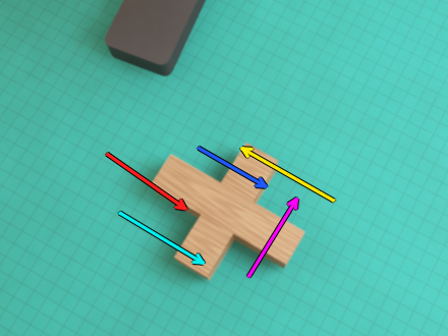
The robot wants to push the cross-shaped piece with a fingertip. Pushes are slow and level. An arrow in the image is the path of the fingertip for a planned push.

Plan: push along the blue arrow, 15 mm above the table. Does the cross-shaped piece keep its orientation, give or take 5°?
No.

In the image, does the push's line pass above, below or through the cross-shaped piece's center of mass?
Above it

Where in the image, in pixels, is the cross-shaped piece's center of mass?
(227, 211)

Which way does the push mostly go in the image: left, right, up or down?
right

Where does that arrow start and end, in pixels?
From (199, 148) to (265, 186)
